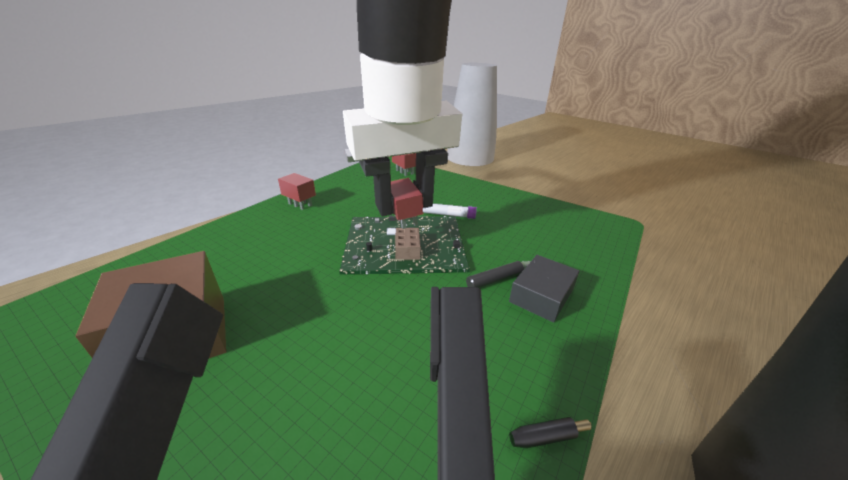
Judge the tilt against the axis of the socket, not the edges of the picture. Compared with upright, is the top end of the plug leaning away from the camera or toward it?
toward
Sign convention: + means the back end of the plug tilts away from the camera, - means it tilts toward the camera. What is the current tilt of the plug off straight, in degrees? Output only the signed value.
-4
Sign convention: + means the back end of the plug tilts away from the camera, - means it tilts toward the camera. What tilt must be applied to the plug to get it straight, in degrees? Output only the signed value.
+4
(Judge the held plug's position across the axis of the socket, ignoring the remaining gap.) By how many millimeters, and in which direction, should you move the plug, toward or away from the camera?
6 mm toward the camera
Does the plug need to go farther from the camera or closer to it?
Closer to the camera, by 6 mm.
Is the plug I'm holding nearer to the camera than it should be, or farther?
It's farther than it should be.
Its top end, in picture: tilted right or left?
left
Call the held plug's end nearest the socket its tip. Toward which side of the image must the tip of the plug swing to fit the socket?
Left
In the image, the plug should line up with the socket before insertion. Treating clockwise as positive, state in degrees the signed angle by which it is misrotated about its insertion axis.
-18°
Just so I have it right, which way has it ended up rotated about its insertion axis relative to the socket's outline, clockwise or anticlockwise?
Anticlockwise
